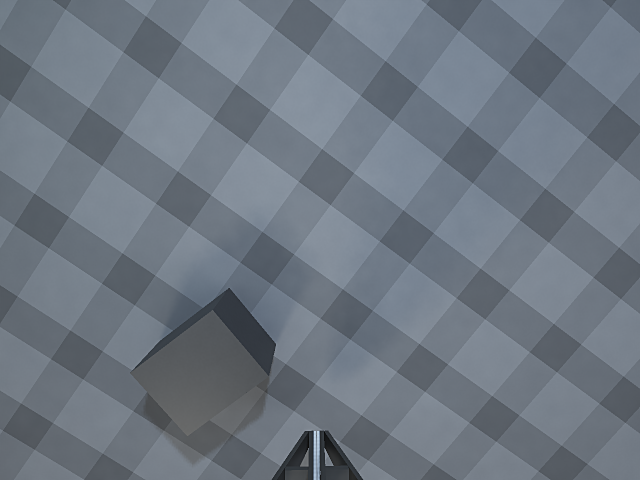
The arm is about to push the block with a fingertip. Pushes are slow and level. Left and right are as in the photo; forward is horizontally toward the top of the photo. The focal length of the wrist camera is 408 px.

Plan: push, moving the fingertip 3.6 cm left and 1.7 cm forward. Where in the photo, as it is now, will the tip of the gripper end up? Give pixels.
(206, 393)

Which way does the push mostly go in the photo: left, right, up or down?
left

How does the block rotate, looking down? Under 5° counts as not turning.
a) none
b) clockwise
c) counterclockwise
b
